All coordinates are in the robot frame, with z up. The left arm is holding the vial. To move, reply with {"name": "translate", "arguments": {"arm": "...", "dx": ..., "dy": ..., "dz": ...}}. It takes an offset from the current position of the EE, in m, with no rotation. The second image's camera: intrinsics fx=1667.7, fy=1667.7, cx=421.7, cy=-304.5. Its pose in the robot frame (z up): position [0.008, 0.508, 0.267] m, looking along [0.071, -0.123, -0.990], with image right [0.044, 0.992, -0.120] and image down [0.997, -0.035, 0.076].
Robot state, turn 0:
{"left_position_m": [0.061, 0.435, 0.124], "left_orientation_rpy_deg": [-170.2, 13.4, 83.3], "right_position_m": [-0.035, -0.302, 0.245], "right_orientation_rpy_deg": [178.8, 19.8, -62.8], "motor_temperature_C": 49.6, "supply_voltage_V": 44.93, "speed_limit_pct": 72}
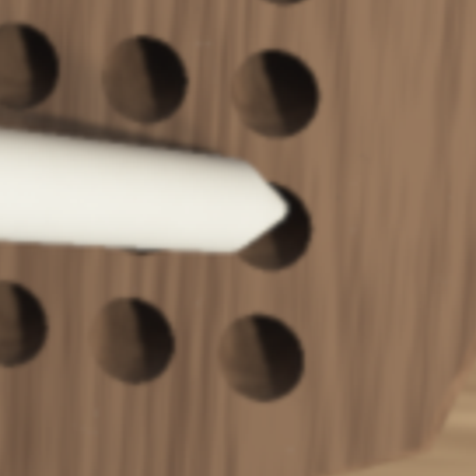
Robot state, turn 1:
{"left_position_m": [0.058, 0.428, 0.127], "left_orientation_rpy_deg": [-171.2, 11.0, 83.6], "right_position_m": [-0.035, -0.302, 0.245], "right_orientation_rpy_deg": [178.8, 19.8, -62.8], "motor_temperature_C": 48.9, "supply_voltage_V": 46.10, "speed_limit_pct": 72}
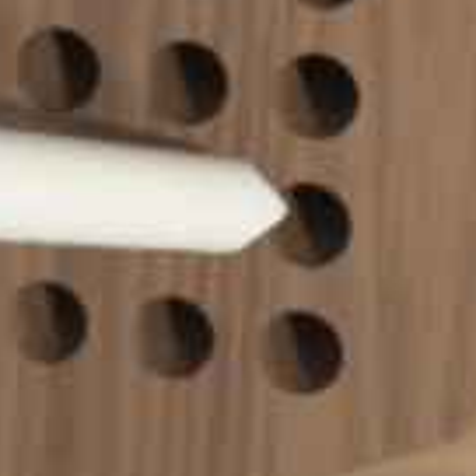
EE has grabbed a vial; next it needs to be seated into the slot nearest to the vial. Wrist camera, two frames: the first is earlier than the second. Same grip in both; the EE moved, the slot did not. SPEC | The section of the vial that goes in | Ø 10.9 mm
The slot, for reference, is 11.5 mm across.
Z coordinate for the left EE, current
0.127 m

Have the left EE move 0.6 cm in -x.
{"name": "translate", "arguments": {"arm": "left", "dx": -0.006, "dy": 0.000, "dz": 0.000}}
